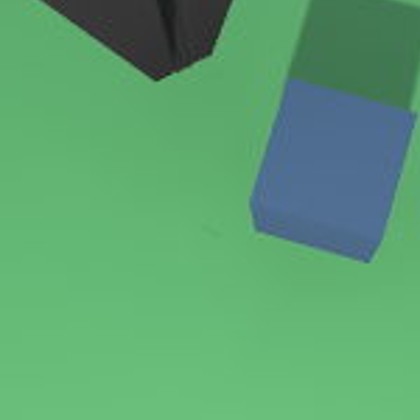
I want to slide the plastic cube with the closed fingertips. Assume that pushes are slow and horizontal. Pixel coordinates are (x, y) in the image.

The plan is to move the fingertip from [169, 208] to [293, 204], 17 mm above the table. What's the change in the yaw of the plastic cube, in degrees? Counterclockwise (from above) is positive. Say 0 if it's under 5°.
33

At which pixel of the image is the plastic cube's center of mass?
[330, 175]

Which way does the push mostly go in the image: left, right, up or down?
right
